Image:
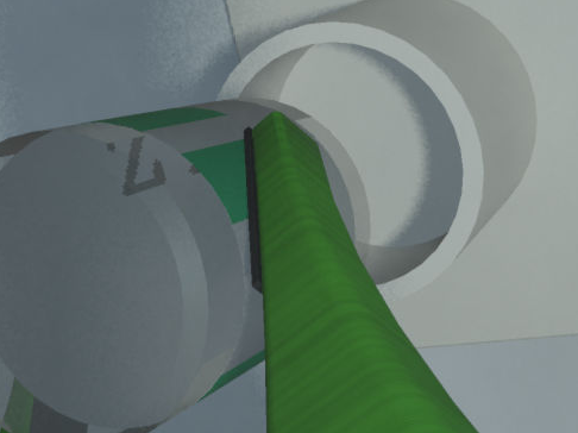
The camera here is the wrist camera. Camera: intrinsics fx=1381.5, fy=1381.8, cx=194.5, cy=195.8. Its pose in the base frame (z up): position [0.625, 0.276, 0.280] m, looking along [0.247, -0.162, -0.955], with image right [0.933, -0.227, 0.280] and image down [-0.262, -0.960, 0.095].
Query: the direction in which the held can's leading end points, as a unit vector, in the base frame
[0.65, -0.12, -0.75]
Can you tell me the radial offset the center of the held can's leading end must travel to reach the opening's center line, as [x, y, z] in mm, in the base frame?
[0.8, -0.3, 0.7]
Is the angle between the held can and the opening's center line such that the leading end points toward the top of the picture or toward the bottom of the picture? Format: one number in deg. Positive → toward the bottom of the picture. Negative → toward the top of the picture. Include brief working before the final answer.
Leading end at [257, 219]
50 mm back along its center line: [95, 280]
If it were straight, that would be at [97, 329]
The difference has a component of 47.6 px toward the top of the picture
At about 7.98 px/mm, that's 47.6 / 7.98 = 6.0 mm
Its tail end leans asin(6.0 / 50) = 7° that way, so its leading end points toward the bottom of the picture
=> 7
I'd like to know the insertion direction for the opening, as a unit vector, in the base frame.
[0.67, 0.00, -0.74]
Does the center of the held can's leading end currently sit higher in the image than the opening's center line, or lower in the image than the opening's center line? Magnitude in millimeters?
0.0 mm
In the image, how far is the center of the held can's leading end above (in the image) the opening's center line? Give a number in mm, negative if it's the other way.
0.0
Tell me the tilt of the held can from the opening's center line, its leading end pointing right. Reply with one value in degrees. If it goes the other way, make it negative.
0
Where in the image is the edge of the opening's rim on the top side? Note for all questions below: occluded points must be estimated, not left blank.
[342, 42]
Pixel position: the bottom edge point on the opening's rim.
[335, 286]
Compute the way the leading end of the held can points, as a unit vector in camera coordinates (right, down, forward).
[0.42, -0.13, 0.90]
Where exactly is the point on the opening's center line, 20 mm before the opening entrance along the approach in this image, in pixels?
[297, 196]
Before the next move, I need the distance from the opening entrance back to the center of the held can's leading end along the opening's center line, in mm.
34.5
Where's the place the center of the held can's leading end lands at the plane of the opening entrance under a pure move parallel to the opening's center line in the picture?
[332, 166]
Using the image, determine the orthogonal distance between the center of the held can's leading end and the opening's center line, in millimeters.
1.1
